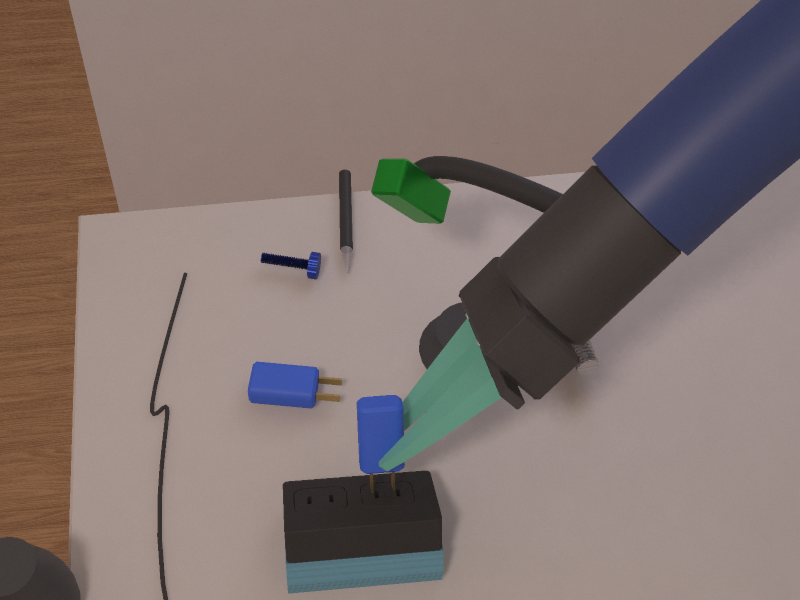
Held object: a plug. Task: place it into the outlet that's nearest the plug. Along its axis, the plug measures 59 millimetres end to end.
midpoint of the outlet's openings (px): x=387, y=493
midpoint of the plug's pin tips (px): x=382, y=489
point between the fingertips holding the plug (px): x=379, y=456
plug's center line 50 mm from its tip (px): x=380, y=415
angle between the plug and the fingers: 45°
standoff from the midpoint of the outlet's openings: 3.0 mm
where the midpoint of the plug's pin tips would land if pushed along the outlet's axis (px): x=382, y=493
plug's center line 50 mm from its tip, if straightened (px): x=380, y=415
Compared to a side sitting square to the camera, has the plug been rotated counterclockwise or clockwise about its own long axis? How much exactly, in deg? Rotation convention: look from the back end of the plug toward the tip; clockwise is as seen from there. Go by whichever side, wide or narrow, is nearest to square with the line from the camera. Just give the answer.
counterclockwise, 5°
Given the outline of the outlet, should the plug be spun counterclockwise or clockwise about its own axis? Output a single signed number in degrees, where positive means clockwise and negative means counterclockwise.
0
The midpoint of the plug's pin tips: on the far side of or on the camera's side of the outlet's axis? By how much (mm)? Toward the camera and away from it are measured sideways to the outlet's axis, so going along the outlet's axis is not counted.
far side, 0.4 mm
